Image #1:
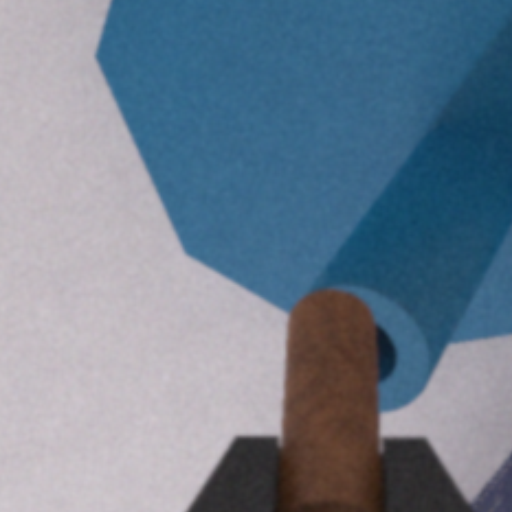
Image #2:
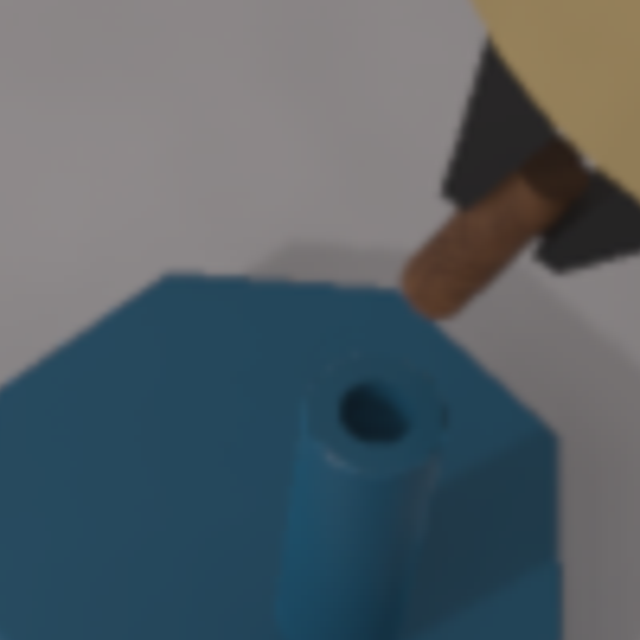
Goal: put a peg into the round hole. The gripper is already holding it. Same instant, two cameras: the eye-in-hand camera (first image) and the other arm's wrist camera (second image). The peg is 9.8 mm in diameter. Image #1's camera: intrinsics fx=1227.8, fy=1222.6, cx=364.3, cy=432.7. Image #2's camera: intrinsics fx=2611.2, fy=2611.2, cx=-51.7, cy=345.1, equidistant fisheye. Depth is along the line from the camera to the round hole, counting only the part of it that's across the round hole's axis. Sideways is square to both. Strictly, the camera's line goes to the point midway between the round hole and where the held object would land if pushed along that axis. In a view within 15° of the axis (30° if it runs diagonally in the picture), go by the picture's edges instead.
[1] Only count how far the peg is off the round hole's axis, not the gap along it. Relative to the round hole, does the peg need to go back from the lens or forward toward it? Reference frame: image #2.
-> Forward toward the lens, 11.6 mm.
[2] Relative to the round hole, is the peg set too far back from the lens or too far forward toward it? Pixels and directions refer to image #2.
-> Too far back from the lens, 11.6 mm.
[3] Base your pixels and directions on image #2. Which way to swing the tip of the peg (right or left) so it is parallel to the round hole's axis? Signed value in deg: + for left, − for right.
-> -19
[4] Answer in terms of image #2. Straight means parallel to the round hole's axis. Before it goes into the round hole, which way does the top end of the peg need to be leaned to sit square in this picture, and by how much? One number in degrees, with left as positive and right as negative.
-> 19°
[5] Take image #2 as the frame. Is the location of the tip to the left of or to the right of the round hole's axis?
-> Right
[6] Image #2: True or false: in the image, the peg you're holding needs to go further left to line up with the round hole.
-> True
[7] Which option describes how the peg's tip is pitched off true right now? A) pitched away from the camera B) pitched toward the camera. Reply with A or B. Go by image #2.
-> A
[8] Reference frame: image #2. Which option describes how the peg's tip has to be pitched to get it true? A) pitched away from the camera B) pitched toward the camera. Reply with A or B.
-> B
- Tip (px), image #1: (331, 326)
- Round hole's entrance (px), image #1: (358, 351)
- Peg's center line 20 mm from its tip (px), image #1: (330, 438)
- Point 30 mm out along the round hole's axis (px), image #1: (268, 493)
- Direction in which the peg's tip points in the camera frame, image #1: [-0.02, -0.62, 0.79]
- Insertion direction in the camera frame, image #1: [0.32, -0.56, 0.76]
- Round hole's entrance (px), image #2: (376, 413)
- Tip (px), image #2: (434, 286)
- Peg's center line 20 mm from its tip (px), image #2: (500, 219)
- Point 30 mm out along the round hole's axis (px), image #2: (400, 278)
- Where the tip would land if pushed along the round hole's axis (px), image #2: (422, 349)
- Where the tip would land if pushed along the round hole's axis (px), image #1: (372, 267)
